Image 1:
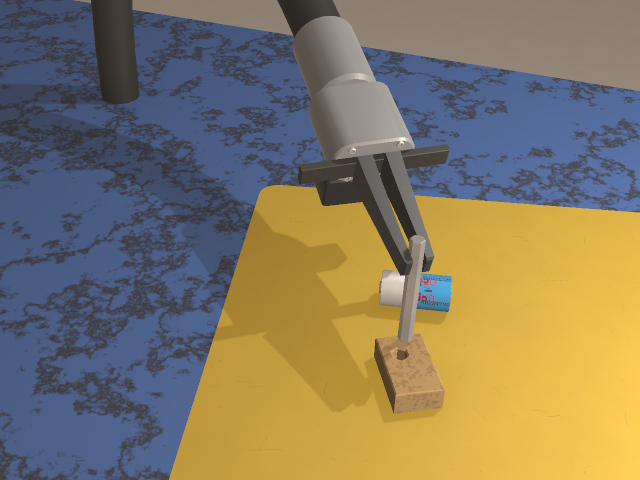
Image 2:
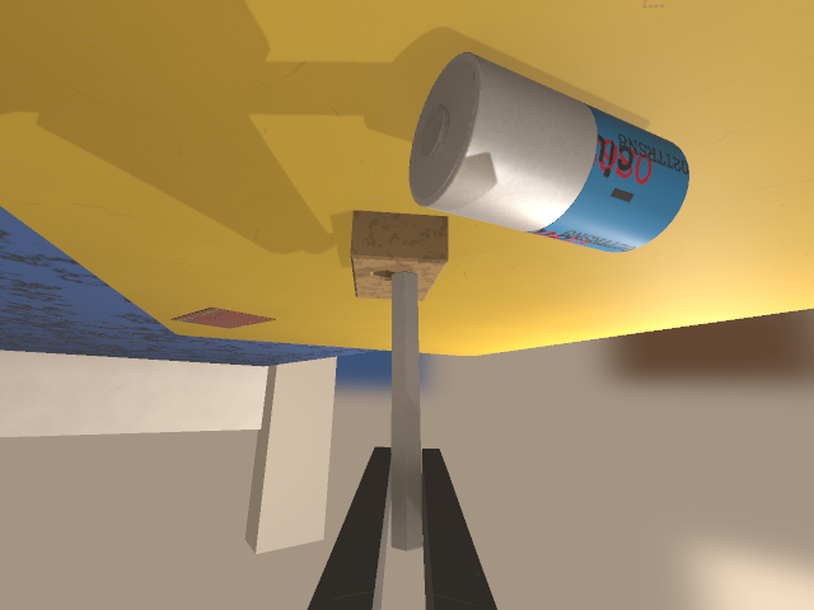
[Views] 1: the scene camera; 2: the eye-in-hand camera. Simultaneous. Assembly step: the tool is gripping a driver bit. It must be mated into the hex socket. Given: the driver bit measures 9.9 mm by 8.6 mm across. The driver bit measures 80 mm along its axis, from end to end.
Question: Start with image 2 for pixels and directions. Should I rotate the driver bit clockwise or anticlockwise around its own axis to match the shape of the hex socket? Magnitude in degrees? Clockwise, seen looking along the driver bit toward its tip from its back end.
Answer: clockwise, 6.0°

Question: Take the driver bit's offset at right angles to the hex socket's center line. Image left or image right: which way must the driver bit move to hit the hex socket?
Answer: Image left

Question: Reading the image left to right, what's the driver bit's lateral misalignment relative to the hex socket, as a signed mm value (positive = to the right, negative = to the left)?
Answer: +6.8 mm

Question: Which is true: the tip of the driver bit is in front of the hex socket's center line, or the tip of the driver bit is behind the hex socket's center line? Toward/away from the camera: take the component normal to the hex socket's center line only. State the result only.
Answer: in front

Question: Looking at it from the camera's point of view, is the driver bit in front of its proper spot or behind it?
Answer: front

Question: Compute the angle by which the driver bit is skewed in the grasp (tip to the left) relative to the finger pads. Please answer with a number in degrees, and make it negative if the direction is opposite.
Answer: 2.0

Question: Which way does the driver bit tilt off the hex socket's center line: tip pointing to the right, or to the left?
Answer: left

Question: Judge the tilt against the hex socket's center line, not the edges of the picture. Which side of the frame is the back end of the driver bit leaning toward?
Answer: Right

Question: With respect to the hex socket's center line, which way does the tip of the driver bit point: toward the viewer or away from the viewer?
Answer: away

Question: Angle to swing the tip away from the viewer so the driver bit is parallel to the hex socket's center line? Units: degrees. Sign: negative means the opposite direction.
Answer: -1.7

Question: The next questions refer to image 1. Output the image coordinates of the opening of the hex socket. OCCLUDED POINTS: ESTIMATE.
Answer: (399, 353)

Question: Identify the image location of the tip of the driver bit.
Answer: (404, 338)

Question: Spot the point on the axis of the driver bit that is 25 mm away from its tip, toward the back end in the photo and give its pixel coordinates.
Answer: (408, 308)

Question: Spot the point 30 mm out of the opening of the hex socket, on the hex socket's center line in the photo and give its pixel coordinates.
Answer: (403, 319)

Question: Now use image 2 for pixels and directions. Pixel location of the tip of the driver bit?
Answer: (404, 275)

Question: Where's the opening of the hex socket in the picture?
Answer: (385, 275)

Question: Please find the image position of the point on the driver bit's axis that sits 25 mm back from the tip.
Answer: (405, 348)

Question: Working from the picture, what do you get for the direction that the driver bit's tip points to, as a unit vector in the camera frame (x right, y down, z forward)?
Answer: [-0.01, -0.96, 0.28]

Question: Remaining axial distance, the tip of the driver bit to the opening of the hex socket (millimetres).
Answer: 2.8 mm

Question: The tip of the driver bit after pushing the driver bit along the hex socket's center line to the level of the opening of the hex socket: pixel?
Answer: (404, 267)

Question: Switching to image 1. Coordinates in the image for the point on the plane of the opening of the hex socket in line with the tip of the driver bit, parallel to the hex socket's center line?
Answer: (404, 341)

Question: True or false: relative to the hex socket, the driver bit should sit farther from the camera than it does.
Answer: False

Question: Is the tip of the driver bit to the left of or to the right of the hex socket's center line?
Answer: right

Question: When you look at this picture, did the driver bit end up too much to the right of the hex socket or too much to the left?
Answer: right
